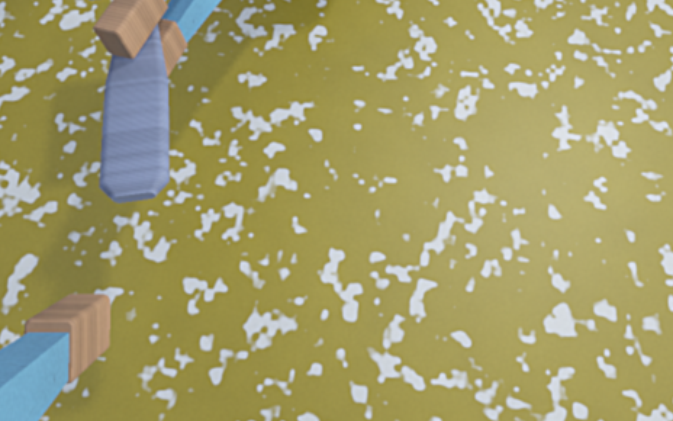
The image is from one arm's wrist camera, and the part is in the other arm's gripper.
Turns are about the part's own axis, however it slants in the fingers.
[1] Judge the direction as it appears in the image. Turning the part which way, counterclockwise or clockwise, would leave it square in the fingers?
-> Counterclockwise

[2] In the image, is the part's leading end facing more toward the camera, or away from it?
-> Toward
